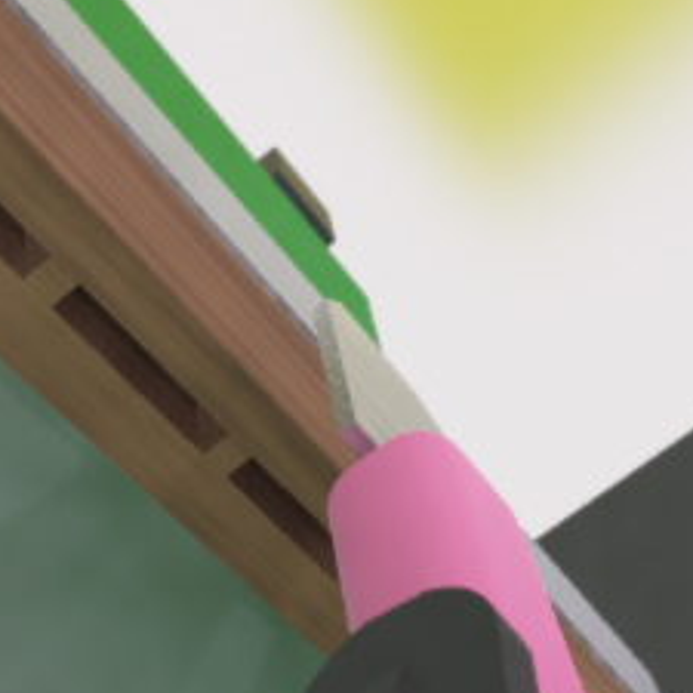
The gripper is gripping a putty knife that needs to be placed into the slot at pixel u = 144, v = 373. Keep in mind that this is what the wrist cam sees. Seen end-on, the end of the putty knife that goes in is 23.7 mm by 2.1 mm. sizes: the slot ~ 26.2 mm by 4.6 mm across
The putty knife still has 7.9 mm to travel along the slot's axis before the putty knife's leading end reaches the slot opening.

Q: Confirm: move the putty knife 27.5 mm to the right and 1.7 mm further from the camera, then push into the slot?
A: No. That move goes the wrong way. Swing the putty knife's tail end 3 degrees further from the camera, pivoting on its tip. Move the putty knife 27.5 mm to the left and 1.7 mm further from the camera. Then guide it straight in.
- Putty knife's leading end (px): (376, 352)
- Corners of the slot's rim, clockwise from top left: (50, 307), (79, 283), (230, 433), (202, 454)
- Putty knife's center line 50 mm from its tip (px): (441, 578)
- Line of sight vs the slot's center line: 27 degrees
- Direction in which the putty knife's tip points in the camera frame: [-0.19, -0.59, 0.78]
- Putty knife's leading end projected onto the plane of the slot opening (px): (366, 322)
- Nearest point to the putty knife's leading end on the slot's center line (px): (146, 404)
